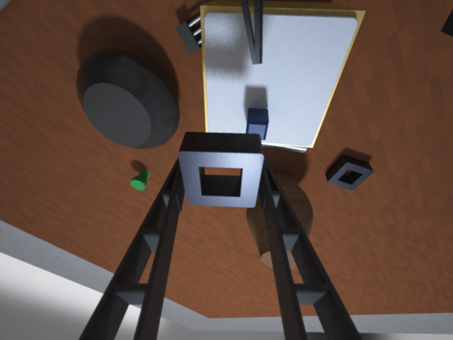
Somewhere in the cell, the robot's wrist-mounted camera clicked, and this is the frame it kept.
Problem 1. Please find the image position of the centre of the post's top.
[256, 131]
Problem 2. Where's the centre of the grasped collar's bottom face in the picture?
[222, 161]
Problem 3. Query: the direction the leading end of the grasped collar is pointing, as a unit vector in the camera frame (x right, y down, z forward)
[0.05, -0.68, 0.73]
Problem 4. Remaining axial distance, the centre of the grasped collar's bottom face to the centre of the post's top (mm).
41.5 mm
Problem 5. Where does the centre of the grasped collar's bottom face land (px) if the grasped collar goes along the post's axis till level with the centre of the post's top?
[229, 127]
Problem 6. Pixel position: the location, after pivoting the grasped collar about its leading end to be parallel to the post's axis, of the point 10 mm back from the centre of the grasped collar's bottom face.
[220, 172]
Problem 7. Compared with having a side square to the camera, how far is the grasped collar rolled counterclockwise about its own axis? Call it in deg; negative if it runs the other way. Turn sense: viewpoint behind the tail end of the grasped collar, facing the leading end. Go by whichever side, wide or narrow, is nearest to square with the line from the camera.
+4
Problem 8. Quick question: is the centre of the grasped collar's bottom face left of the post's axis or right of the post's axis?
left
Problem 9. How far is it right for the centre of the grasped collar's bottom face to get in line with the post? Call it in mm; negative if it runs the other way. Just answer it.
+20.5
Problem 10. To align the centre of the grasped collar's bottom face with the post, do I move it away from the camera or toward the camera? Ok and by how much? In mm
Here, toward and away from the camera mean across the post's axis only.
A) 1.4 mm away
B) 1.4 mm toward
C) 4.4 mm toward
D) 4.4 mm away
A
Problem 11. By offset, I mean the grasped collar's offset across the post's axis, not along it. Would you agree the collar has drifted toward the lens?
Yes
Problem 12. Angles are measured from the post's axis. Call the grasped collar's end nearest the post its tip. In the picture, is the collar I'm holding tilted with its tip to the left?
Yes
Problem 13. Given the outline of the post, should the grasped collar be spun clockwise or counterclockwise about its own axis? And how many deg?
1 deg clockwise
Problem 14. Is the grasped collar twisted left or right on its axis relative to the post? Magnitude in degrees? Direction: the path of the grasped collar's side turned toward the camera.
1 deg left
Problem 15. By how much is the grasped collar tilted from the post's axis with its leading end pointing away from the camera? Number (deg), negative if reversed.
0
